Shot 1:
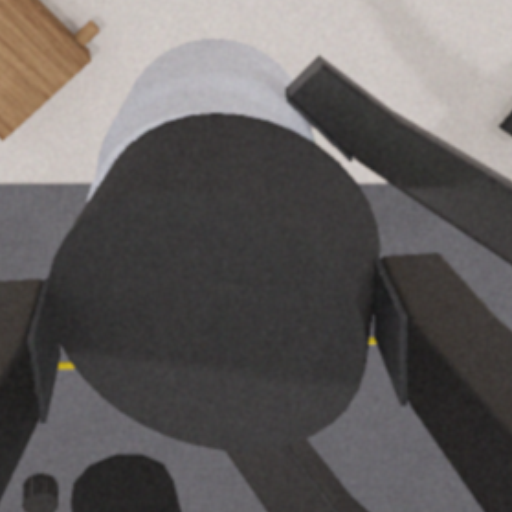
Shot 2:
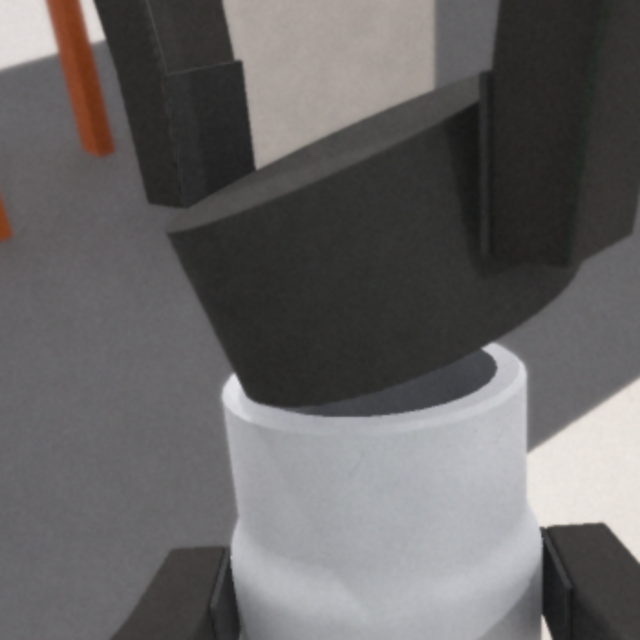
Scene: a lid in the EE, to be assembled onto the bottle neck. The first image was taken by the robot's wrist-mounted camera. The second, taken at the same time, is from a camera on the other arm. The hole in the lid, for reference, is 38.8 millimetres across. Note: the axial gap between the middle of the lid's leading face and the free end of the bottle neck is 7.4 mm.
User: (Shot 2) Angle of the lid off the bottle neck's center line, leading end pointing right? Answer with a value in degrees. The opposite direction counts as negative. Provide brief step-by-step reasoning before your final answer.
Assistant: Leading end at [404, 317]
20 mm back along its center line: [340, 160]
If it were straight, that would be at [394, 145]
The difference has a component of 55.3 px left
At about 8.91 px/mm, that's 55.3 / 8.91 = 6.2 mm
Its tail end leans asin(6.2 / 20) = 18° that way, so its leading end points right
Answer: 18
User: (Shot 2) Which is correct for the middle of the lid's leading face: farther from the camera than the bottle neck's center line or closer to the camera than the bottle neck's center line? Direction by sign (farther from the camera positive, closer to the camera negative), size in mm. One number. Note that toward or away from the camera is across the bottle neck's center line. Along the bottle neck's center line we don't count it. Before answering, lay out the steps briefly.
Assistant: Shot 2: leading end at [404, 317], bottle neck at [370, 371]
Shot 1: leading end at [233, 238], bottle neck at [201, 230]
Let g be the gap along the axis, d the offset away from shot 2's camera, and s the offset to the right in shot 2
s ≈ 4.6 mm
In shot 2 it looks 6.2 mm out along the axis: 0.95 g + 0.32 d - 0.01 s = 6.2
In shot 1 it looks 4.8 mm across the axis (right is positive): -0.78 d + 0.63 s = 4.8
Solving: g = 7.4 mm, d = -2.4 mm
Answer: -2.4
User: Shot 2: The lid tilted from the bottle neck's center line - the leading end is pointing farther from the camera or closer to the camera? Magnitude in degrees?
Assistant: 2° farther
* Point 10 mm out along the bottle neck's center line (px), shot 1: [199, 254]
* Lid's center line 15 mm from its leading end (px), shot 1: [209, 300]
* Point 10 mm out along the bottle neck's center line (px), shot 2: [365, 294]
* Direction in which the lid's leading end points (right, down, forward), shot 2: [0.41, 0.85, 0.34]
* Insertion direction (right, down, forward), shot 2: [0.10, 0.93, 0.36]
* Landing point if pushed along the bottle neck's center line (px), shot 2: [408, 374]
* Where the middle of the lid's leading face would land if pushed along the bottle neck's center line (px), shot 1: [233, 221]
